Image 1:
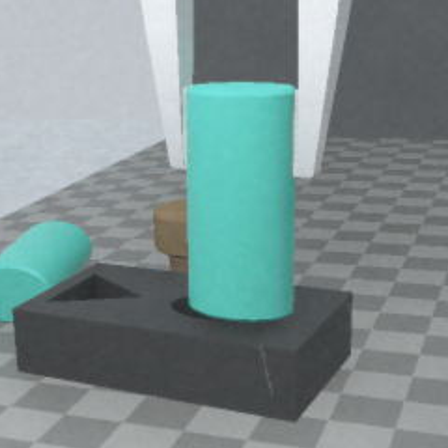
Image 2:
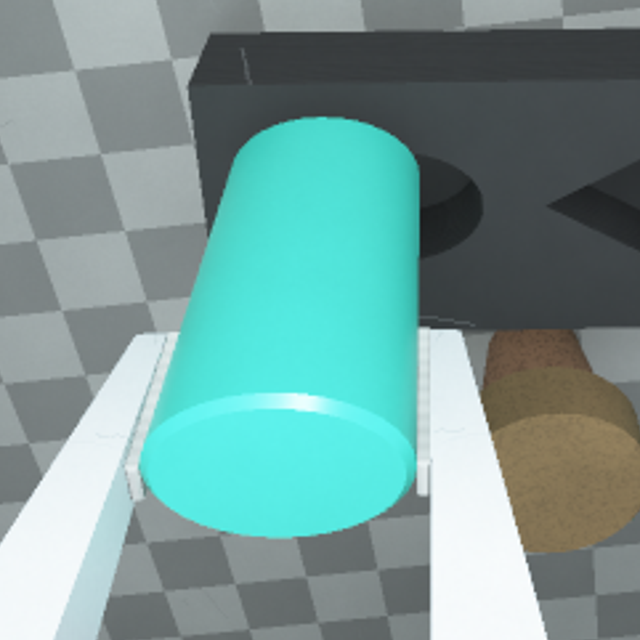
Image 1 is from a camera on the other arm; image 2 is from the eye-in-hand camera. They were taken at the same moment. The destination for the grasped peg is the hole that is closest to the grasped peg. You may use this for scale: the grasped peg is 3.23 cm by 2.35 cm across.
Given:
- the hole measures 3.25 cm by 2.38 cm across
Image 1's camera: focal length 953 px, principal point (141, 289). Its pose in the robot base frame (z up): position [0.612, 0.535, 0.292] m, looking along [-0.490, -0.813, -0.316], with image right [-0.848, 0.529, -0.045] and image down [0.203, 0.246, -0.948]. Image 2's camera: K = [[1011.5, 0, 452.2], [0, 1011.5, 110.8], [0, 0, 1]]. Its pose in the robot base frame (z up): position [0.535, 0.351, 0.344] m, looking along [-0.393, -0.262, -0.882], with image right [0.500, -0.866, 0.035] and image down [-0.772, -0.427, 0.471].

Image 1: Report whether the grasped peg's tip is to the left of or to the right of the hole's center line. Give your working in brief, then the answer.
Tip at (240, 309), hole at (219, 307)
Gap along the axis ≈ 4.3 mm
Pushed straight in, it lands at (240, 322)
Its miss has a component of 20.8 px to the right
Scale that way ≈ 3.25 px/mm
Offset = 20.8 / 3.25 = 6.4 mm
Answer: Right
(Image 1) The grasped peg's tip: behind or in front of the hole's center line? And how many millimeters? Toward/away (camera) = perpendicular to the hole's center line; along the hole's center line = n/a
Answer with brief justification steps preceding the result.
Image 1: tip at (240, 309), hole at (219, 307)
Image 2: tip at (326, 173), hole at (394, 208)
Let g be the gap along the axis, d the offset away from image 1's camera, and s the offset to the right in image 1
s ≈ 6.4 mm
In image 1 it looks -0.7 mm out along the axis: 0.94 g + 0.34 d = -0.7
In image 2 it looks -5.8 mm out along the axis: 0.55 g + 0.75 d + 0.37 s = -5.8
Solving: g = 4.3 mm, d = -14.1 mm
Answer: In front, 14.1 mm
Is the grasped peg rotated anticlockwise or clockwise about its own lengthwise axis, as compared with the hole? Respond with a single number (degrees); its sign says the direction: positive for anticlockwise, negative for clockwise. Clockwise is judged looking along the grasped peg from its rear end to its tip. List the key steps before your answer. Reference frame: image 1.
Across its tip, its midline runs from (196, 302) to (287, 315)
Matched to the hole, that would run from (196, 302) to (287, 315)
So it's rolled about 0°
Answer: 0
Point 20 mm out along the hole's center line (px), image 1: (218, 246)
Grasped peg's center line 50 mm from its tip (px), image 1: (240, 143)
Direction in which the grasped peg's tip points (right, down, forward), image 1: [0.03, 0.95, 0.31]
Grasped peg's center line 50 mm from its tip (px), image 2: (293, 378)
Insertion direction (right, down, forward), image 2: [-0.03, -0.47, 0.88]
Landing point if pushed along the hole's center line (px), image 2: (328, 160)
